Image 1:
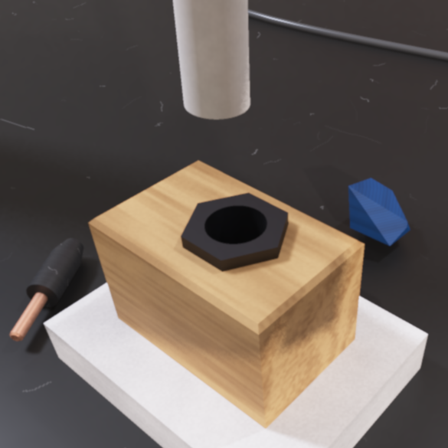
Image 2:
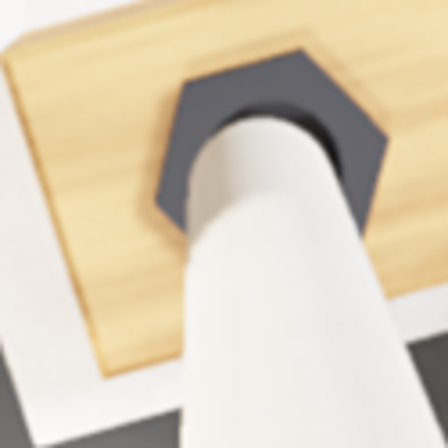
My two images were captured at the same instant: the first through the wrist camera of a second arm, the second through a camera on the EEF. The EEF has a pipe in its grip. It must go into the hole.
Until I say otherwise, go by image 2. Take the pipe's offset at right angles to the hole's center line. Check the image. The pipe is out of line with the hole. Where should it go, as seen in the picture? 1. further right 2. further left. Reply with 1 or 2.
1
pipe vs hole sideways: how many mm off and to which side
3 mm, left
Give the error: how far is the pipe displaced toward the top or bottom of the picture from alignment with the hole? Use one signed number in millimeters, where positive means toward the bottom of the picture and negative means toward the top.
-3 mm
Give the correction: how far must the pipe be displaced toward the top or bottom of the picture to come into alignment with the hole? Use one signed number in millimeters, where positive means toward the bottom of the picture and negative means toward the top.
+3 mm
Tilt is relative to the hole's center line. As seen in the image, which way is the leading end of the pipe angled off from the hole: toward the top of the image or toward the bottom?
top
